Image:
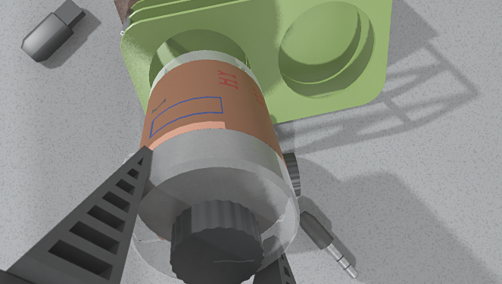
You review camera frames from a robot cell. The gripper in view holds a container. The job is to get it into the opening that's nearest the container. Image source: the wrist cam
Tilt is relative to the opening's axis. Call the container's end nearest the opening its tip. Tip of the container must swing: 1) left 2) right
1
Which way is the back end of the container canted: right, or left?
It's canted left.
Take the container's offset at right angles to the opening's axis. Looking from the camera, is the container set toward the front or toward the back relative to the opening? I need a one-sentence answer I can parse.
It is set toward the front.
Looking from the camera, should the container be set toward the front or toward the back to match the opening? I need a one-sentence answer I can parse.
It should be set toward the back.
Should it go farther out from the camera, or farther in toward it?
Farther out from the camera, 2 mm.
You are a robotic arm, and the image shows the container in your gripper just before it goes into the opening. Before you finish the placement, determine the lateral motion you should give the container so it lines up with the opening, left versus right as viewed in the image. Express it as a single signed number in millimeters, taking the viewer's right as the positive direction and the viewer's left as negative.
-1 mm
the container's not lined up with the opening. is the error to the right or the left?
to the right
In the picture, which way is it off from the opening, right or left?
right
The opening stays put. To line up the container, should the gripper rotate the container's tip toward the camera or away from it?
Rotate the tip 3° toward the camera.
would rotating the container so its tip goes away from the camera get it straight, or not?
no
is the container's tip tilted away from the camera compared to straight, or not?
yes
